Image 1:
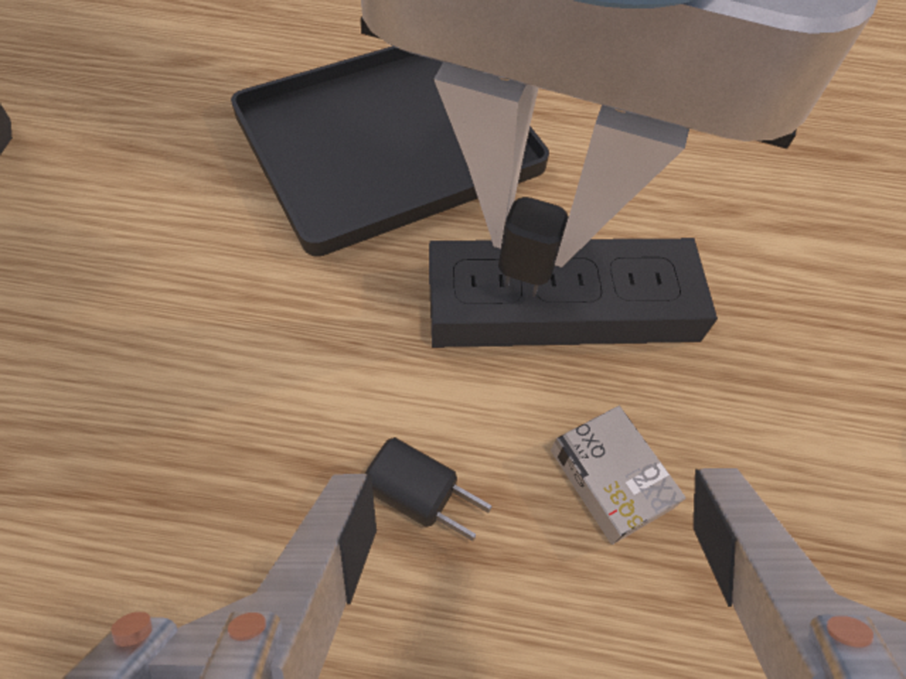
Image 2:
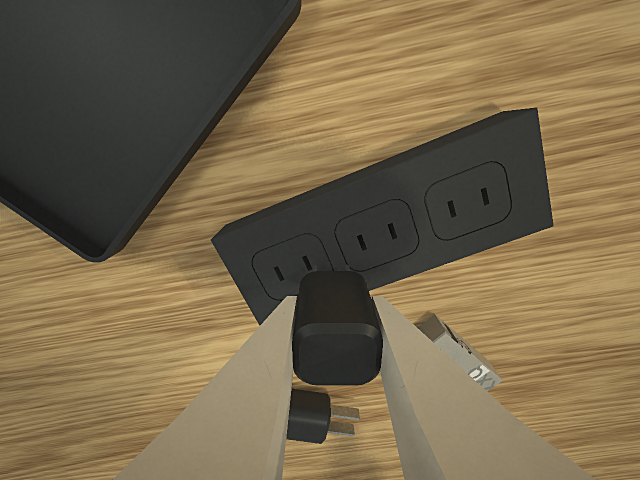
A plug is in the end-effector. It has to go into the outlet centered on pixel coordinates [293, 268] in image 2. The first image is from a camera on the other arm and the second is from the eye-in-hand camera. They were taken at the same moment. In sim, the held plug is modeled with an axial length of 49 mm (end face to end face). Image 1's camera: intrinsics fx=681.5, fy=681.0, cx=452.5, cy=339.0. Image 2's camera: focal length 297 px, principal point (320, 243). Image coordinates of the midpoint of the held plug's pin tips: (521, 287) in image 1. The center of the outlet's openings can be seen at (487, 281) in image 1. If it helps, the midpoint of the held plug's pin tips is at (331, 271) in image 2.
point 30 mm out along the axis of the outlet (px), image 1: (494, 239)
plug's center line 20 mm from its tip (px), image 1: (527, 260)
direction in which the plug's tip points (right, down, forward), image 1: [-0.04, 0.49, 0.87]
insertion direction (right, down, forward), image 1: [-0.05, 0.50, 0.86]
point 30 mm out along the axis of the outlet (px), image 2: (284, 309)
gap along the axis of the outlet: 0.0032 m
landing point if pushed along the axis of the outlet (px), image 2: (330, 268)
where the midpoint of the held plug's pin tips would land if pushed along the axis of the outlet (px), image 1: (520, 291)
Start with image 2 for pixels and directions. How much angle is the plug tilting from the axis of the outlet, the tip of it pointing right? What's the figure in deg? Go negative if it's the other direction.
0
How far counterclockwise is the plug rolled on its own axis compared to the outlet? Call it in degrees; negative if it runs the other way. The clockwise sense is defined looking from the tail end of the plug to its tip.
-22
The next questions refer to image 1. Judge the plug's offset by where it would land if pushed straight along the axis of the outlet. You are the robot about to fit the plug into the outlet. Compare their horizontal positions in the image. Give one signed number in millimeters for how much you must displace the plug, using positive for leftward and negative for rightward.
+15.4 mm
